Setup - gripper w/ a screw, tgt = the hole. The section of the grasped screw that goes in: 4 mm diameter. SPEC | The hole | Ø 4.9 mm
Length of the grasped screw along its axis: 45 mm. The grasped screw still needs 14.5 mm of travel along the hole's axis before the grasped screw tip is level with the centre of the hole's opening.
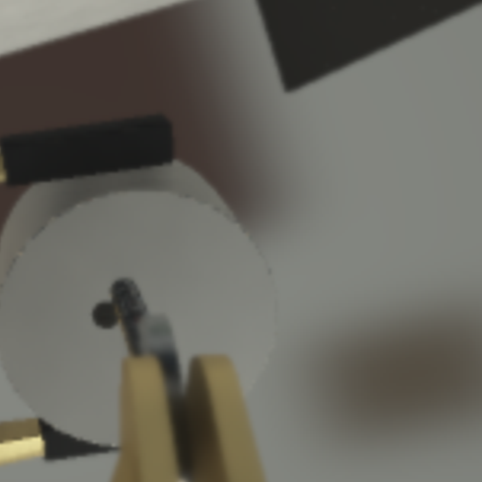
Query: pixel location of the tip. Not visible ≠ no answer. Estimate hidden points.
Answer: [123, 290]
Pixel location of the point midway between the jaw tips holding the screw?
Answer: [167, 377]
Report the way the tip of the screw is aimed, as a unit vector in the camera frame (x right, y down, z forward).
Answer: [0.00, -0.24, 0.97]
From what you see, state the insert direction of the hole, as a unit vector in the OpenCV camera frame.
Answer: [-0.03, -0.36, 0.93]
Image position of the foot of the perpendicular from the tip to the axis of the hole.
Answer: [117, 357]
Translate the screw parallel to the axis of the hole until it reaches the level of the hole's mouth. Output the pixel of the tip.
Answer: [112, 253]
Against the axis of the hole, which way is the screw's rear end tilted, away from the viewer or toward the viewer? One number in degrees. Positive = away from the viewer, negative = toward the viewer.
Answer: -7
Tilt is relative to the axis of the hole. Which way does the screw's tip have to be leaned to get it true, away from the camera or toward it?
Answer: Toward
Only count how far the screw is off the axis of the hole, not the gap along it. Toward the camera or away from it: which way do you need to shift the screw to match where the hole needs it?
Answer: Away
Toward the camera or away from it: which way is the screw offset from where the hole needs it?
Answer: Toward
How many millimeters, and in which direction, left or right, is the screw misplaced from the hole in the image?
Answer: 3.4 mm, right
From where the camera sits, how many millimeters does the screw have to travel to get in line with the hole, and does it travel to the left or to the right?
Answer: 3.4 mm, to the left
